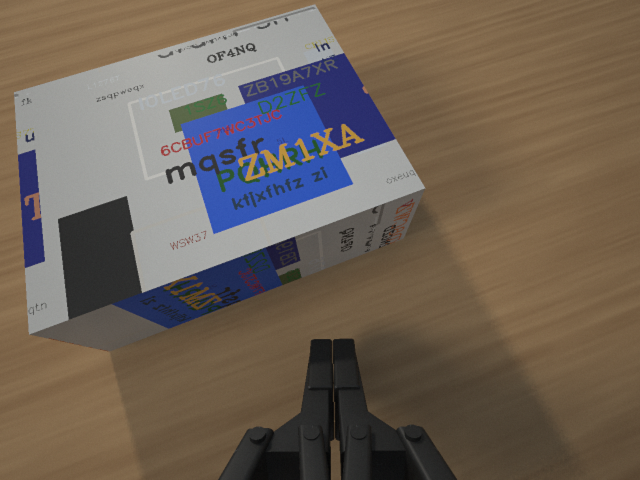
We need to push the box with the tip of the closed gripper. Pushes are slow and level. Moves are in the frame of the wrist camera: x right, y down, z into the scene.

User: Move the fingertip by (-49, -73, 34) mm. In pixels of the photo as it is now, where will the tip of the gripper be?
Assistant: (233, 195)

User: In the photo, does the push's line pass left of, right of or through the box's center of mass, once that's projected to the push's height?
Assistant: Through it

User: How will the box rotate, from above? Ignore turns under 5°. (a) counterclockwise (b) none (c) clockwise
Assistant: b

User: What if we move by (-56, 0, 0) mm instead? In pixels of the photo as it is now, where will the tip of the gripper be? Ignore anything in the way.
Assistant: (196, 363)

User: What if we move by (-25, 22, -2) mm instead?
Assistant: (271, 420)
